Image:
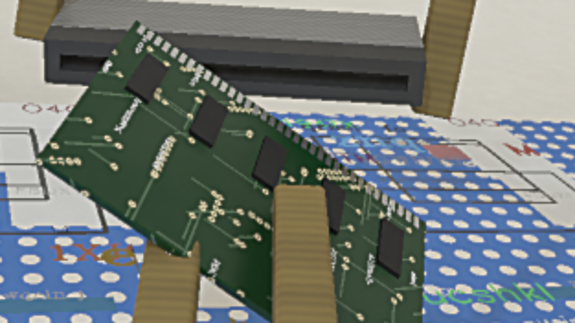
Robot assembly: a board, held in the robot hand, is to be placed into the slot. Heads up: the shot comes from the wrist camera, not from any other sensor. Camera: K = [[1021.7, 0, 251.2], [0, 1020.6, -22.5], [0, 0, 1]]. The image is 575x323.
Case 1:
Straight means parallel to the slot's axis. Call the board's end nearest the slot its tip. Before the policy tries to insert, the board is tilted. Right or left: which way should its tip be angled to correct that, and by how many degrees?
Left, 7 degrees
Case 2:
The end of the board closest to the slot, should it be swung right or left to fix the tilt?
It should be swung left.
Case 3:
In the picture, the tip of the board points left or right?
right
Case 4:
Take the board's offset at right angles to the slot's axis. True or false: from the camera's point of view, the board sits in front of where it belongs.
False
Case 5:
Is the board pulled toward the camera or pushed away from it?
pushed
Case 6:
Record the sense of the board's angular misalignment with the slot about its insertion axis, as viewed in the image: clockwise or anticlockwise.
clockwise
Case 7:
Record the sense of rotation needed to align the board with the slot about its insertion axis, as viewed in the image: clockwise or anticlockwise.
anticlockwise
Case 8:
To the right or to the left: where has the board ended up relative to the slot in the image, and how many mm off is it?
To the right, 11 mm
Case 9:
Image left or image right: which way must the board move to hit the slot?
Image left
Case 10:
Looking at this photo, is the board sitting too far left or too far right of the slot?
It's sitting too far right.
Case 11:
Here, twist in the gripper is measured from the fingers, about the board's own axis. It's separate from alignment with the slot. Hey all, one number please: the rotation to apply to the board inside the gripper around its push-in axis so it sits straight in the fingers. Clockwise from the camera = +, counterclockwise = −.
-32°
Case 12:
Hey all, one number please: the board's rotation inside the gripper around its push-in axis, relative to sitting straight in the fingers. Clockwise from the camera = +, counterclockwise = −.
32°
